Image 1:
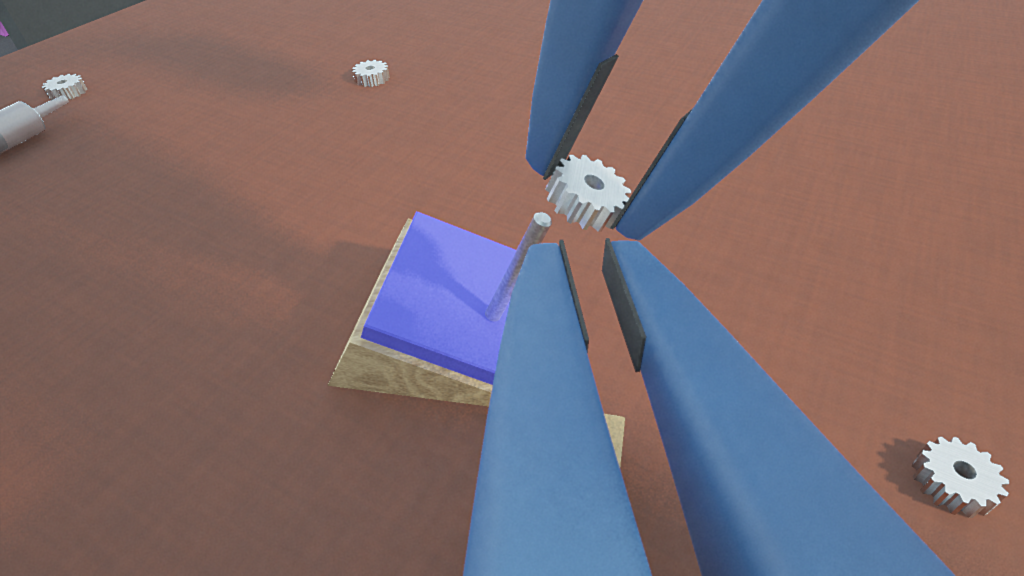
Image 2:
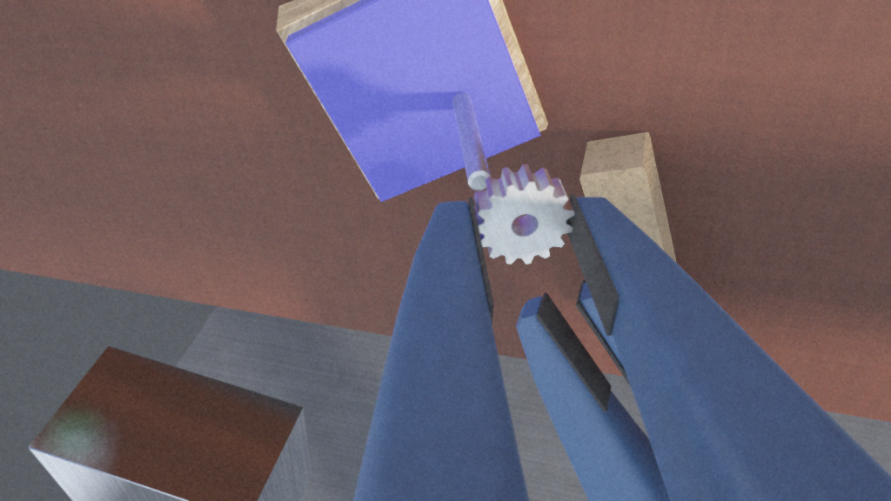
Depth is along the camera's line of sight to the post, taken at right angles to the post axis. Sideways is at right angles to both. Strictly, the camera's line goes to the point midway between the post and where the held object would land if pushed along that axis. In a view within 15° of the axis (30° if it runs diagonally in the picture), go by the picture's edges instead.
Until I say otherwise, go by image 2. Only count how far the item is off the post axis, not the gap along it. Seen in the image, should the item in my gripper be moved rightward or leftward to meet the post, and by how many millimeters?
Leftward, 7.1 mm

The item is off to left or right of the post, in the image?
Right
